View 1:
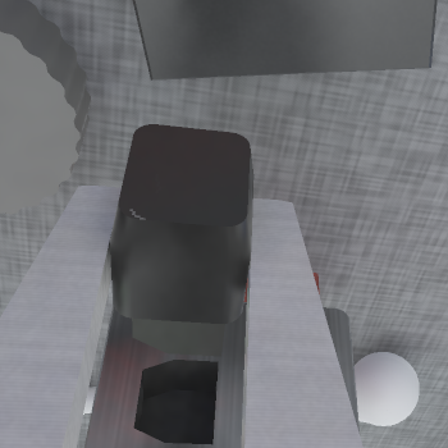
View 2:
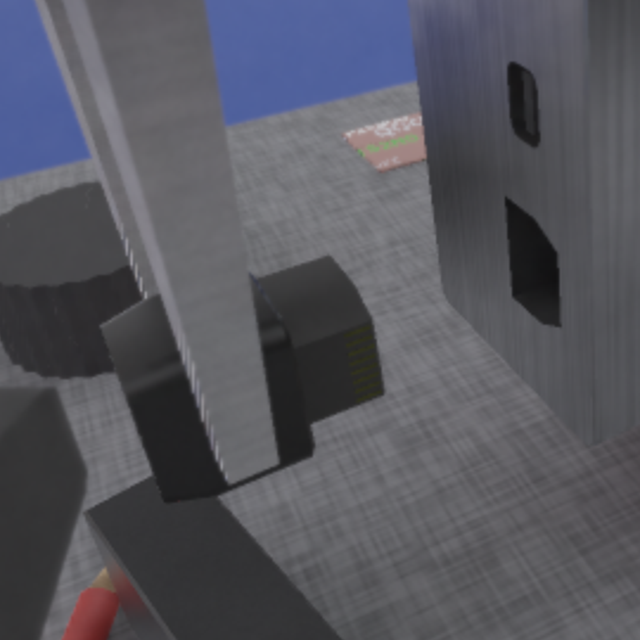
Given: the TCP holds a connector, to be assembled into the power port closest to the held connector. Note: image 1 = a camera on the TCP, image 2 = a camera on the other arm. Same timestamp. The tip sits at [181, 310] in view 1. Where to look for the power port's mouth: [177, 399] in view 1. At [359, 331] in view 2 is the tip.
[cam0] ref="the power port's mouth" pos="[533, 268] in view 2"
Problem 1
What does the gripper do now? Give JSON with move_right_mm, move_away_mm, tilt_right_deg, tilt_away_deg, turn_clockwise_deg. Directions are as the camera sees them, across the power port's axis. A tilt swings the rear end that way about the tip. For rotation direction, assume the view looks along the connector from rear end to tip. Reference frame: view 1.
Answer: {"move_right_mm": 0.0, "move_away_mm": 0.2, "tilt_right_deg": 0, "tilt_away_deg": 0, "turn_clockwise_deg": 0}
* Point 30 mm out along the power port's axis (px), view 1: [181, 295]
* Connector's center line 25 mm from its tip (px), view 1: [187, 195]
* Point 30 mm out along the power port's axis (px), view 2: [335, 342]
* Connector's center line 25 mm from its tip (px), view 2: [167, 402]
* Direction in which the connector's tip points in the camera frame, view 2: [0.86, -0.31, 0.41]
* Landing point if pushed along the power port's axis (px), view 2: [532, 267]
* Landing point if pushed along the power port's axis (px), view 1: [177, 400]
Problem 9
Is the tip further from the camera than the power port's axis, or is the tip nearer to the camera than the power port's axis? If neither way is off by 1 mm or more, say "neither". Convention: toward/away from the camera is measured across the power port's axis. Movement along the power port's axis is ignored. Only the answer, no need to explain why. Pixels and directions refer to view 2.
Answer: neither
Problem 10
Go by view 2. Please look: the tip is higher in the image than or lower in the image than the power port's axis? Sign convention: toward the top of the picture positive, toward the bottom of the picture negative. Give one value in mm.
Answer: +0.2
